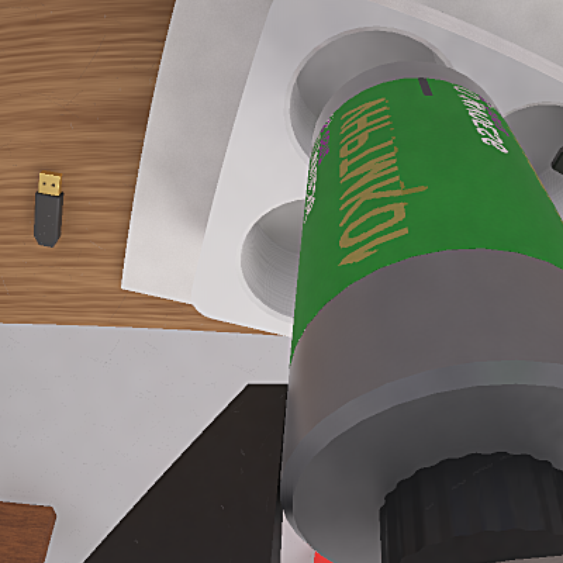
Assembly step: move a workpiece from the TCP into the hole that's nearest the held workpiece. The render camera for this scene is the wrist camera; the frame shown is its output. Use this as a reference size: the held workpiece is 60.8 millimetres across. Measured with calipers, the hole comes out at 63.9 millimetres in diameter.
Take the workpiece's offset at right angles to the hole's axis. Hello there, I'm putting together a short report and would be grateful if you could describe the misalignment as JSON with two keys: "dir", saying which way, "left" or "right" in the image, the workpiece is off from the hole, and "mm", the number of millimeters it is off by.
{"dir": "right", "mm": 7.8}

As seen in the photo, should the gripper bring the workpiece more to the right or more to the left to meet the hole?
It should bring it more to the left.

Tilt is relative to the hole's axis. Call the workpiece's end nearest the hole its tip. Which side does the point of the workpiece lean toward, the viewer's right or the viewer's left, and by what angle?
The viewer's right, 2°

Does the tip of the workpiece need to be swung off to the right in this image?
No.

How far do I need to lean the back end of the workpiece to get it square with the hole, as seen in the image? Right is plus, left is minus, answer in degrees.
2°
